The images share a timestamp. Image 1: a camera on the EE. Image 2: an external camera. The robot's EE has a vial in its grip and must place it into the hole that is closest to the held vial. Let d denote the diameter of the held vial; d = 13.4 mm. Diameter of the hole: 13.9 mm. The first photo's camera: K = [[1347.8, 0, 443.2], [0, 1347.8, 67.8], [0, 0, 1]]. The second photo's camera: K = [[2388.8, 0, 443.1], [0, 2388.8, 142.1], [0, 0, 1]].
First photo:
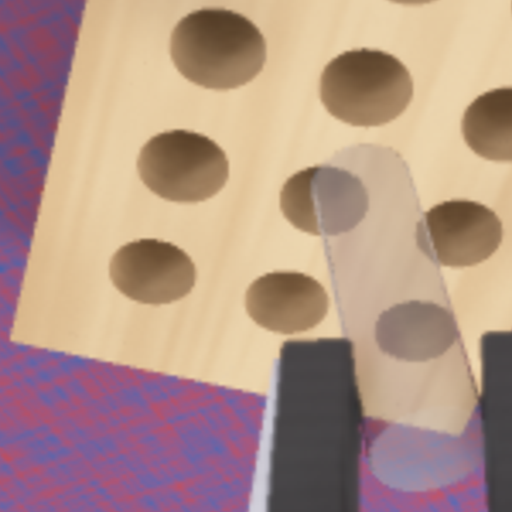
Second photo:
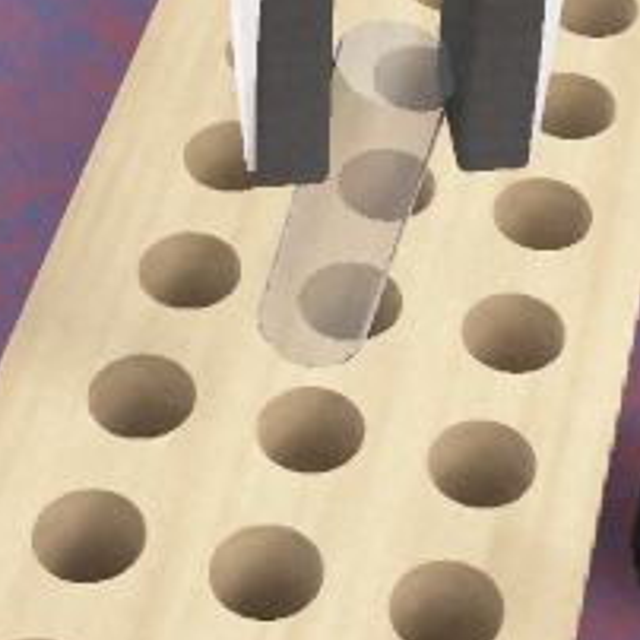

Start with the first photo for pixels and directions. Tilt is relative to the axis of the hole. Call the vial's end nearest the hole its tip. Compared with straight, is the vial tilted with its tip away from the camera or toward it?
It's tilted with its tip toward the camera.

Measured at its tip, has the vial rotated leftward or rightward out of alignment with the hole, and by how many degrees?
Leftward, 11°
